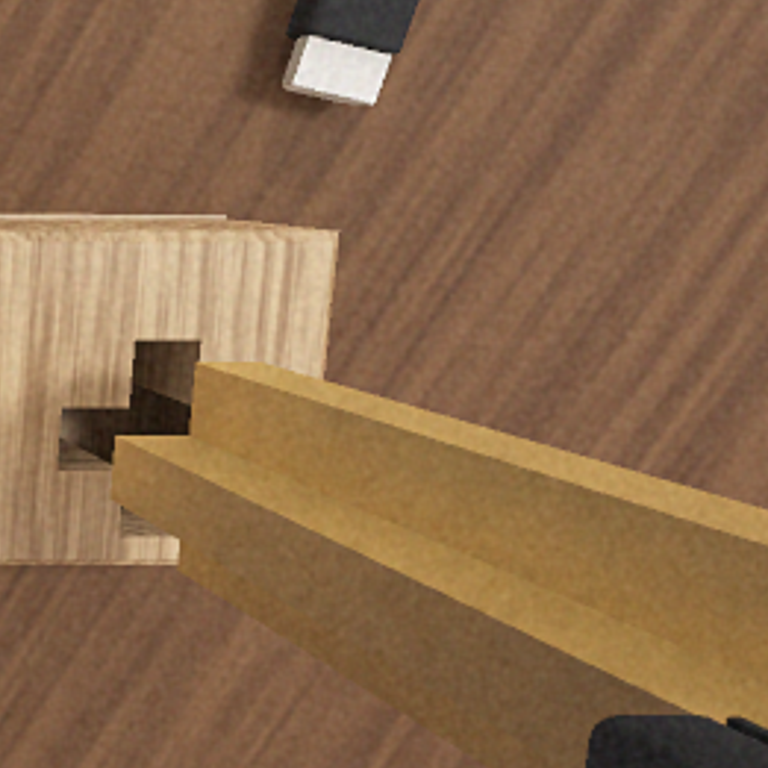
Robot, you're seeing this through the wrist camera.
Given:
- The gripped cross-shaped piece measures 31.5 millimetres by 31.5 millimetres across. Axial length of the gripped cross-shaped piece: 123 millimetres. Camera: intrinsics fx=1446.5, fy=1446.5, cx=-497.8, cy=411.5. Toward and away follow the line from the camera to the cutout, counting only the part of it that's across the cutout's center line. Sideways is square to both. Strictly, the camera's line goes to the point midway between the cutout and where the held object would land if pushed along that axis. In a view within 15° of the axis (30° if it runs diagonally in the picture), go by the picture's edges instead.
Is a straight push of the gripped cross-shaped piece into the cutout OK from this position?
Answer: Yes. It's lined up and straight, so guide it straight in.

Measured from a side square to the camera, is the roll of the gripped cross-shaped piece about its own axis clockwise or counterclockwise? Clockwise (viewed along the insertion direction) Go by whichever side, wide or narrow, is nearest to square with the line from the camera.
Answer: counterclockwise
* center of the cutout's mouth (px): (159, 439)
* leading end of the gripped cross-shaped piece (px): (215, 465)
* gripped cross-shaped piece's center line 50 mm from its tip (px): (425, 561)
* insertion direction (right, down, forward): [0.00, -0.18, 0.98]
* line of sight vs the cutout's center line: 27°
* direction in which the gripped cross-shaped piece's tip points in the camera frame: [0.00, -0.18, 0.98]
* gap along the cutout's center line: 18.8 mm
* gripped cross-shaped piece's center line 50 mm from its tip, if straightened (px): (425, 561)
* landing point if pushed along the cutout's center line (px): (159, 439)
